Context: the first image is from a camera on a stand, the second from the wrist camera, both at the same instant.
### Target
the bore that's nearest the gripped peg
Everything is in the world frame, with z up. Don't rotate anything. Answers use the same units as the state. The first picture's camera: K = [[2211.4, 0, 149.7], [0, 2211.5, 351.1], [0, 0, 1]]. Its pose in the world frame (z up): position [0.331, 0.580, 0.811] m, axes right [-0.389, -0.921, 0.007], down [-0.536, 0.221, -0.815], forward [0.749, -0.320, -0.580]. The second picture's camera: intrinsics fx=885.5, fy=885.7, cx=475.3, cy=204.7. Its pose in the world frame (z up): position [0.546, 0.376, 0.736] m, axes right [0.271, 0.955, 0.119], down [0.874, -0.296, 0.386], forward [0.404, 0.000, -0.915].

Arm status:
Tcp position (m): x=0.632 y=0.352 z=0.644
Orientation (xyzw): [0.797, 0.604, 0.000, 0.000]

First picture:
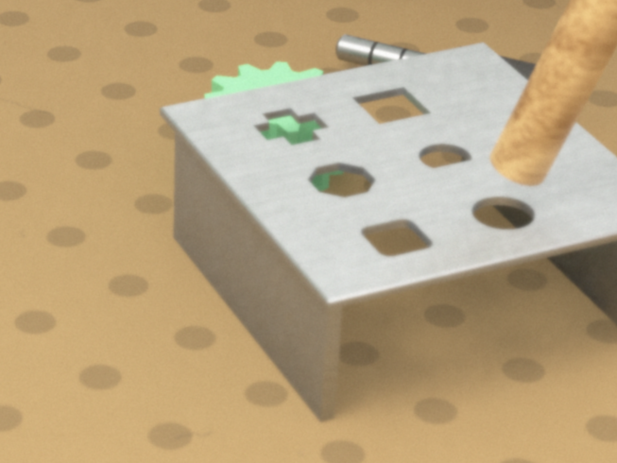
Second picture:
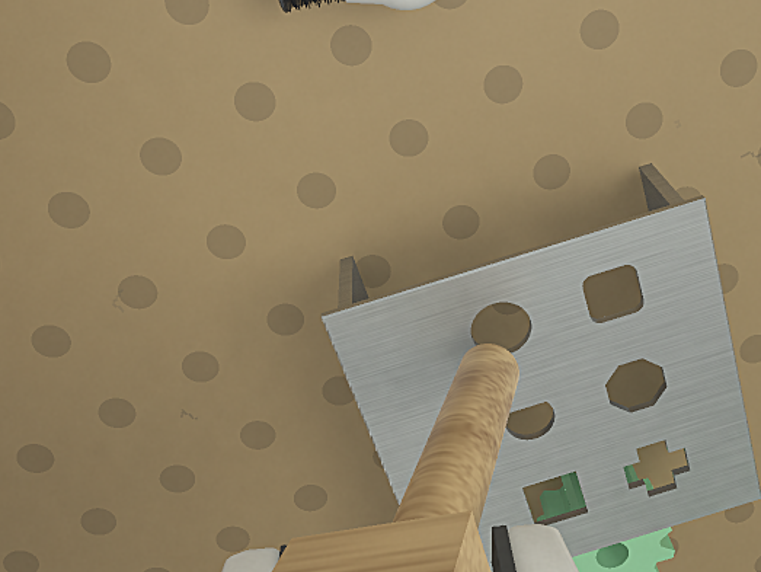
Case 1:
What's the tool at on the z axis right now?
0.644

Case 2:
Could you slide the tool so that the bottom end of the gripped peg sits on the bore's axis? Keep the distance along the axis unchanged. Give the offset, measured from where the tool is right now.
x=-0.004 y=0.005 z=0.000
